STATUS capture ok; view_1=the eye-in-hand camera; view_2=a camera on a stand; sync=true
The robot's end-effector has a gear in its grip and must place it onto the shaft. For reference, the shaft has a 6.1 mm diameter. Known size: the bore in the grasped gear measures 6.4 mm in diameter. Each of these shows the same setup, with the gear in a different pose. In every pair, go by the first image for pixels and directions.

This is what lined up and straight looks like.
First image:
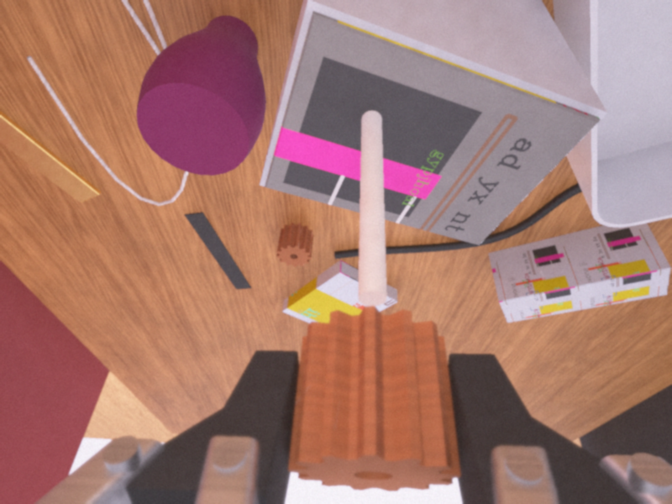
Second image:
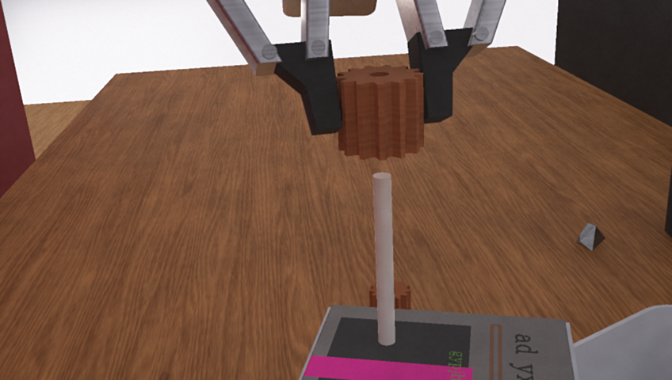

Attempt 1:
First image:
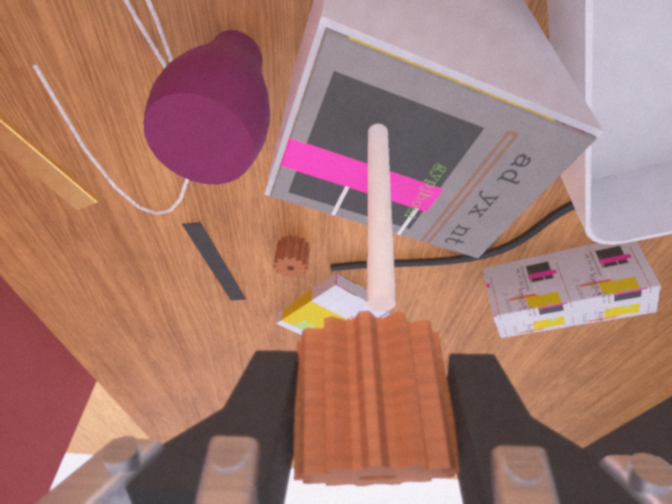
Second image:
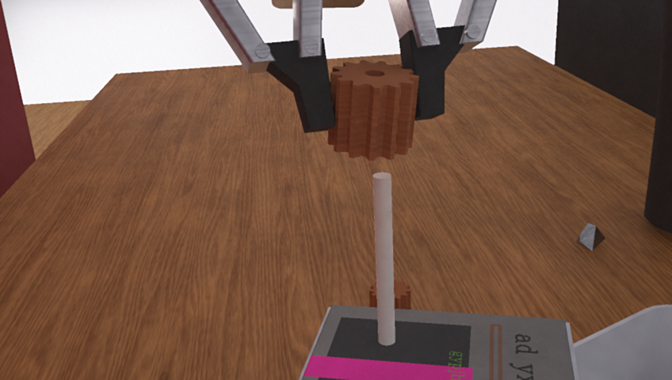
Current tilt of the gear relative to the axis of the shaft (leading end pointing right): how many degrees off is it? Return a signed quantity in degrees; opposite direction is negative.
-4
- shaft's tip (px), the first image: [381, 304]

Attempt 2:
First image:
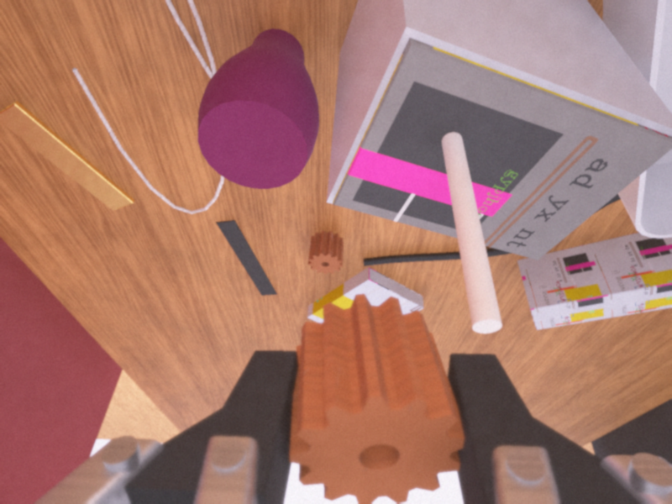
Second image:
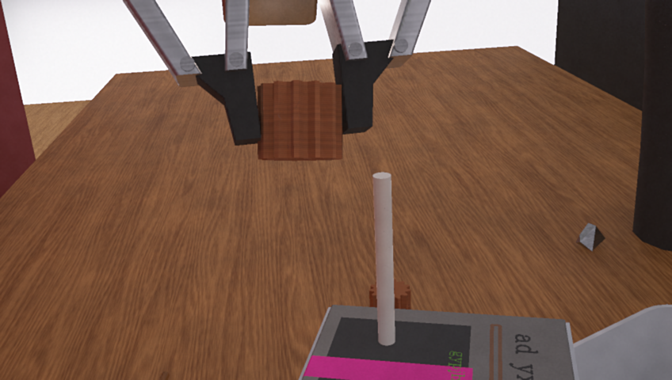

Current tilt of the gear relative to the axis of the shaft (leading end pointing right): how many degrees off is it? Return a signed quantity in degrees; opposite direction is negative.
-9
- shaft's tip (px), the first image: [487, 326]

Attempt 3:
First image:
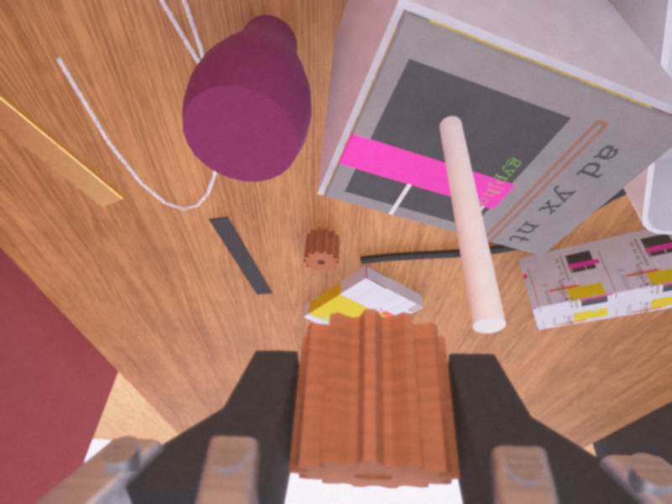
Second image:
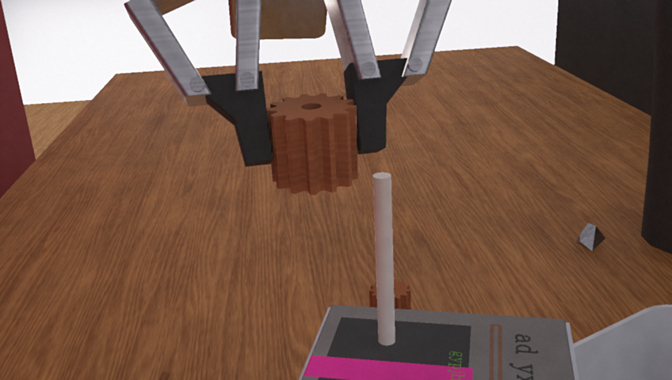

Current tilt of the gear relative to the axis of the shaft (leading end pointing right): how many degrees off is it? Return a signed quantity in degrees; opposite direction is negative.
1
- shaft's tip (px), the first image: [489, 325]

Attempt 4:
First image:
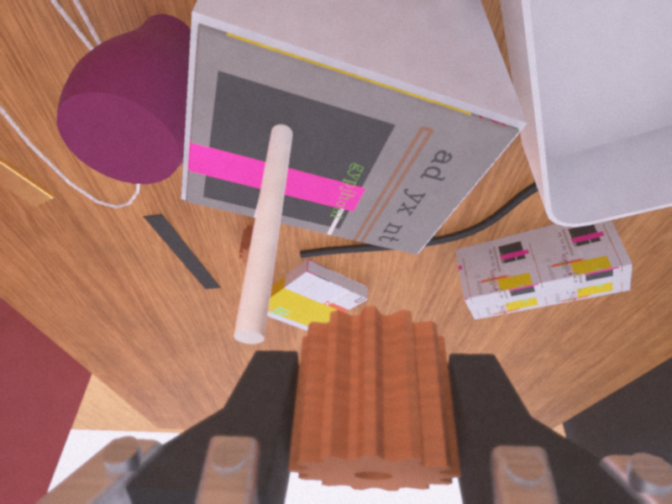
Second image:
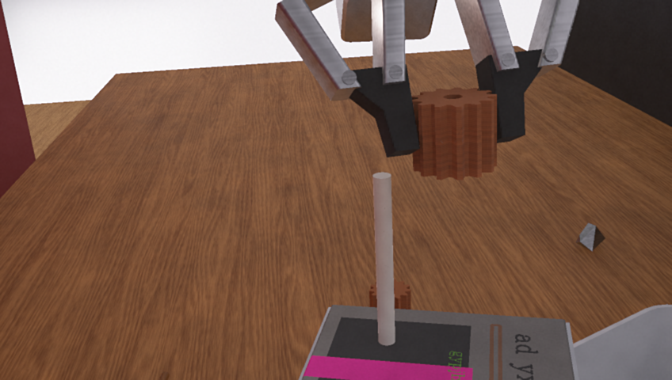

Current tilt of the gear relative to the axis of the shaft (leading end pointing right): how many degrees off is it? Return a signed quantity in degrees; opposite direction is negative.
1
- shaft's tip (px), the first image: [249, 337]

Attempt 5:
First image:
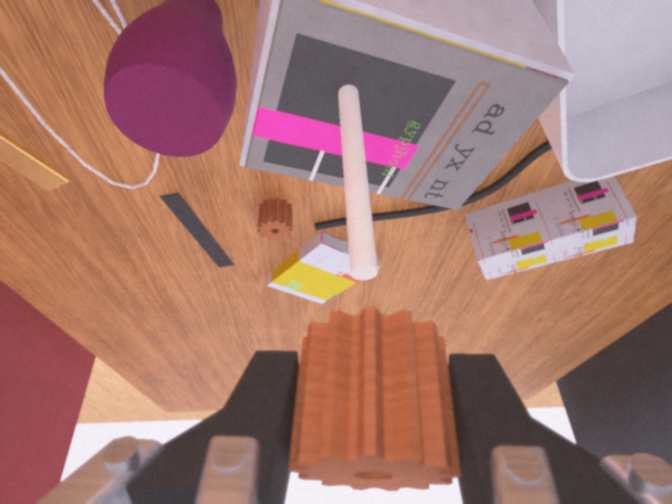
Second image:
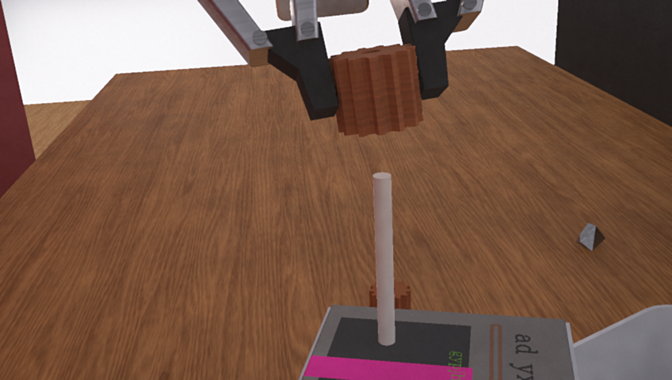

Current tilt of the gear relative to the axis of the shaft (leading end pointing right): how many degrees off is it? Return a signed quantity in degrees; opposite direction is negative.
5
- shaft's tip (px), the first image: [364, 273]
